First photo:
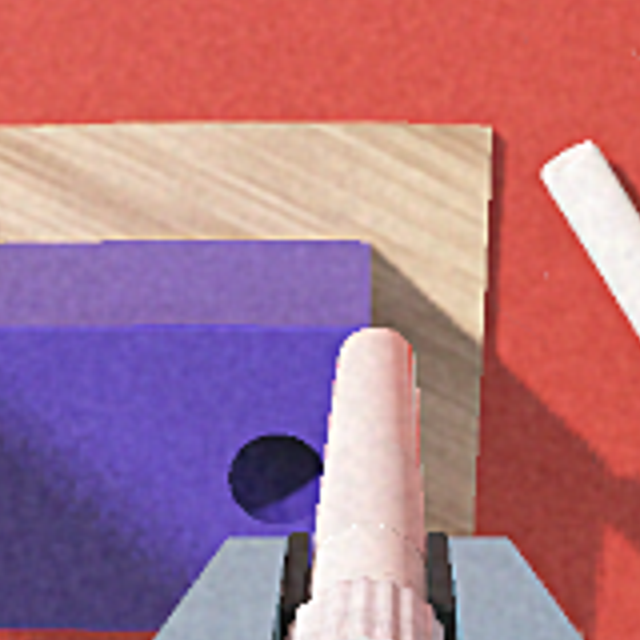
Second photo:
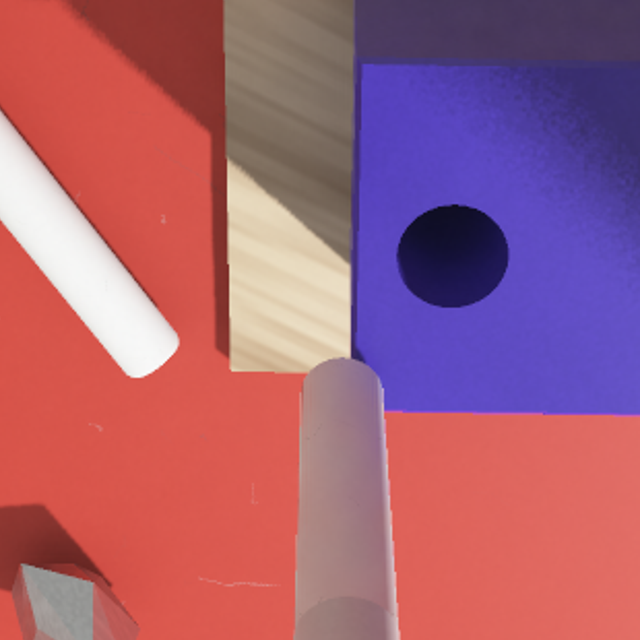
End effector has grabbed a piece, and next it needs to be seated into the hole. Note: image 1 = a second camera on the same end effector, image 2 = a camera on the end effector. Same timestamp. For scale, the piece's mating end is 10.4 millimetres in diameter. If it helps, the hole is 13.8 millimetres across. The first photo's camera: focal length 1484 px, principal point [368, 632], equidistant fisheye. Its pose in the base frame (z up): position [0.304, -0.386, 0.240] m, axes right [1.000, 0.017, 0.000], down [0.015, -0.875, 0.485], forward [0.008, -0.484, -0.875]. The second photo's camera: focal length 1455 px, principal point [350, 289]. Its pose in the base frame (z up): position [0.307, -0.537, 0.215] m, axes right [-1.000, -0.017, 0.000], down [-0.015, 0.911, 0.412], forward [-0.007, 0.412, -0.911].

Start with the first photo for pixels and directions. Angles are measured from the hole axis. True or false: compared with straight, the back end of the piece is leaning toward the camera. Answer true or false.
true
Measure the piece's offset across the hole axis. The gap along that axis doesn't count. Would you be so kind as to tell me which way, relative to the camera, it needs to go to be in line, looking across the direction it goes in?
Away from the camera
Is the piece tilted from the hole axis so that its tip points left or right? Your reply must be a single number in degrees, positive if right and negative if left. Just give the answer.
1
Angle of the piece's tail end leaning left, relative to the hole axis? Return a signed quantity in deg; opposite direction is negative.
1
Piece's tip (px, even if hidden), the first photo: [376, 363]
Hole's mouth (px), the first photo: [277, 479]
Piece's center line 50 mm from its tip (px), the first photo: [371, 495]
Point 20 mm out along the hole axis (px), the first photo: [269, 541]
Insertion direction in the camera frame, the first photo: [0.00, -0.48, 0.87]
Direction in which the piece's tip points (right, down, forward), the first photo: [0.02, -0.44, 0.90]
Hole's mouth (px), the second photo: [452, 257]
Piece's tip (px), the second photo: [341, 389]
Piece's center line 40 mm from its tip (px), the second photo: [345, 591]
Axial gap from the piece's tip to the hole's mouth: 1.5 mm
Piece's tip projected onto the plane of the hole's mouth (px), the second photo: [341, 383]
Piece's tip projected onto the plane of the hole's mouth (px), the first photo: [376, 359]
